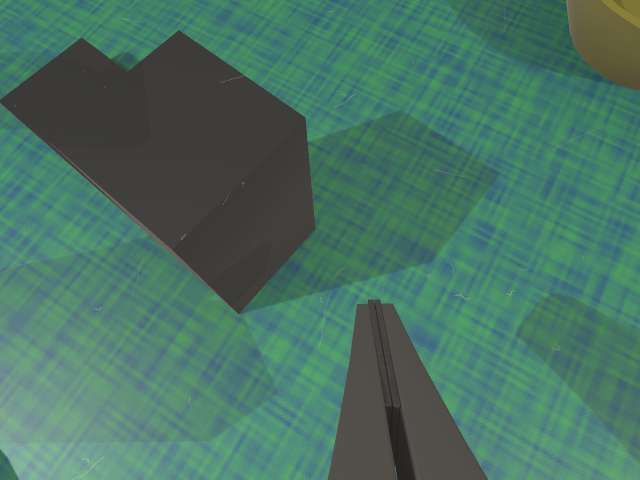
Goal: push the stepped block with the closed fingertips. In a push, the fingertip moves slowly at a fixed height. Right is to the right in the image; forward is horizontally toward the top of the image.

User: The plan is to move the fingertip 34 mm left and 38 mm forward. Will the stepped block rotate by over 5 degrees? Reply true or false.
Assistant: false

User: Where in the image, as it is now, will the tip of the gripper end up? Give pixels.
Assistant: (235, 180)

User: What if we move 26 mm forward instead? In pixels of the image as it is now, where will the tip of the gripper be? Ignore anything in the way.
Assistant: (368, 223)

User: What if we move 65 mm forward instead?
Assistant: (362, 95)

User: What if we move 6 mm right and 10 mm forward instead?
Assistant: (396, 284)

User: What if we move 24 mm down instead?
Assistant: (365, 341)

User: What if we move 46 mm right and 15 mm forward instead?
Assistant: (564, 264)

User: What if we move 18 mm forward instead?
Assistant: (369, 251)

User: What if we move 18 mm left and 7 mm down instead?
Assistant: (295, 332)

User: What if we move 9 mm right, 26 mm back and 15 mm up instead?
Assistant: (437, 463)
